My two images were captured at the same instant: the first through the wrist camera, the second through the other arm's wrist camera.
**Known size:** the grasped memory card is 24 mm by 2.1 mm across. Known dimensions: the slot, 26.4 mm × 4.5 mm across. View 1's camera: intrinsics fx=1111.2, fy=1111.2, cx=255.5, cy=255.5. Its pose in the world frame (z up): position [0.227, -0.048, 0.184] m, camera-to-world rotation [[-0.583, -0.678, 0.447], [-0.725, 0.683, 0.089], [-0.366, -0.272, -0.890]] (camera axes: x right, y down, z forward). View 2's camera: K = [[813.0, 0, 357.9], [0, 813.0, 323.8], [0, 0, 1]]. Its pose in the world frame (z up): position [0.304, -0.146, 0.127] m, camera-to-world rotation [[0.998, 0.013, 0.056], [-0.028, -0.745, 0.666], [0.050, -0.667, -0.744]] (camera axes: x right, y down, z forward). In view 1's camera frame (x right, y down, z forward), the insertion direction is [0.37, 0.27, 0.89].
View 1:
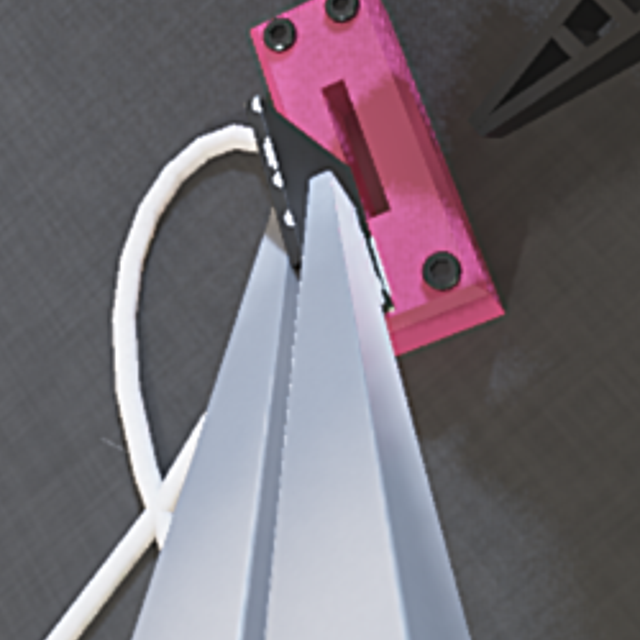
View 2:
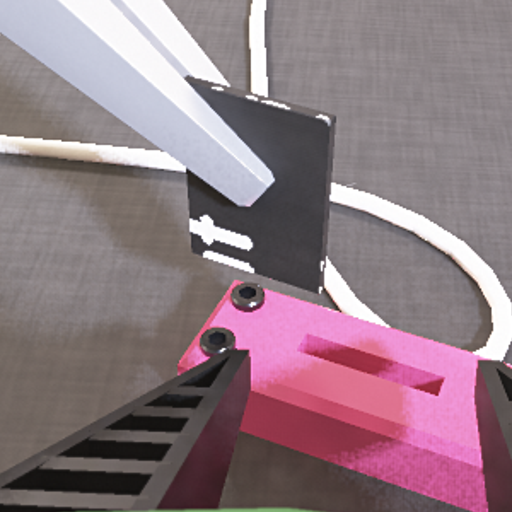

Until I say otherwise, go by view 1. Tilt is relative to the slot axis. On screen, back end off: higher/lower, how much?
Lower, 2°
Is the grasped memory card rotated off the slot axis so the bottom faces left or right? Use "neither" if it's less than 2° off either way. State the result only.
Right
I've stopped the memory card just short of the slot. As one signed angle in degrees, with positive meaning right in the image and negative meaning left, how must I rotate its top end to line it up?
6°
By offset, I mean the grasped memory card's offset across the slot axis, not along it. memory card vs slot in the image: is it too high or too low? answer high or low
low
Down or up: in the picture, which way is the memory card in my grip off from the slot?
down
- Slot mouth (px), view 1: (354, 147)
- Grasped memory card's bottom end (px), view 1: (366, 239)
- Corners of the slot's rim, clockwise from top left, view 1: (320, 88), (343, 77), (391, 210), (366, 220)
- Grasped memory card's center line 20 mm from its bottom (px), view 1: (312, 203)
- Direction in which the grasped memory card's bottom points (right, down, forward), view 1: [0.46, 0.23, 0.86]
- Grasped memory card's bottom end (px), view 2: (257, 270)
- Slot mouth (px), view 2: (370, 363)
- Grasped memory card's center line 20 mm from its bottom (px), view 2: (256, 169)
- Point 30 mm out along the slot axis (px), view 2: (382, 237)
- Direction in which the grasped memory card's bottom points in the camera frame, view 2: [-0.08, 0.74, 0.67]
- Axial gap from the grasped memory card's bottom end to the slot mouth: 13.8 mm
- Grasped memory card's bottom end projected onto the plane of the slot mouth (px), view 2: (260, 324)
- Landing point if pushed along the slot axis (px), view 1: (390, 263)
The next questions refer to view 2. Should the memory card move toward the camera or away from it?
toward
